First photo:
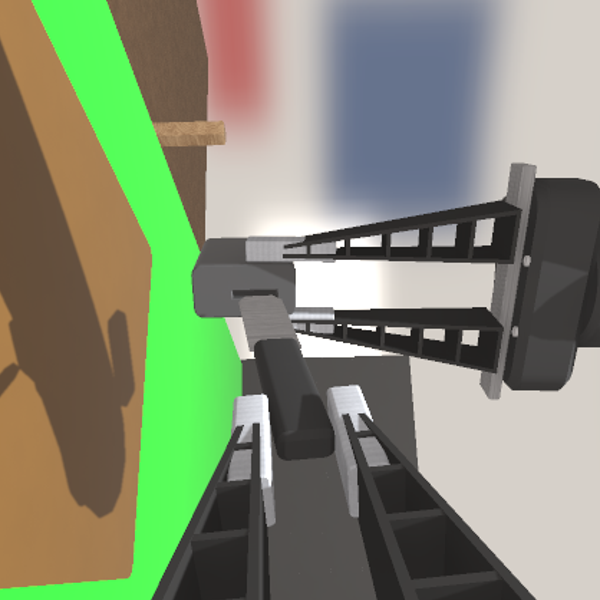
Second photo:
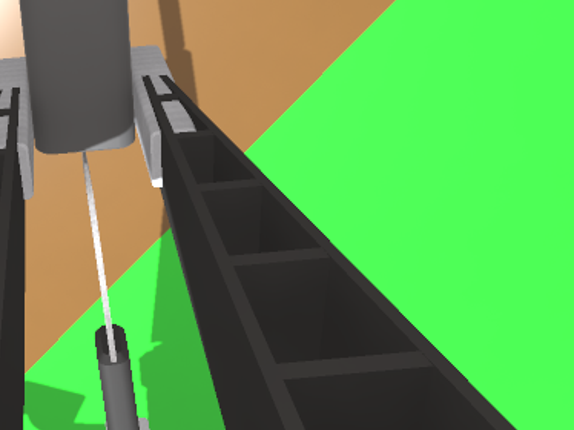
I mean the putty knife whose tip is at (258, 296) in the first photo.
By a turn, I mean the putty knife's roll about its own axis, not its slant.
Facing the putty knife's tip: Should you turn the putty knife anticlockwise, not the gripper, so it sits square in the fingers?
No
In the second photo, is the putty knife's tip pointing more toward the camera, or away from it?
Toward
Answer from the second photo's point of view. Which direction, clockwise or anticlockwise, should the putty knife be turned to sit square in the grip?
Clockwise
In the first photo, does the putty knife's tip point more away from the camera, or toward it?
Away
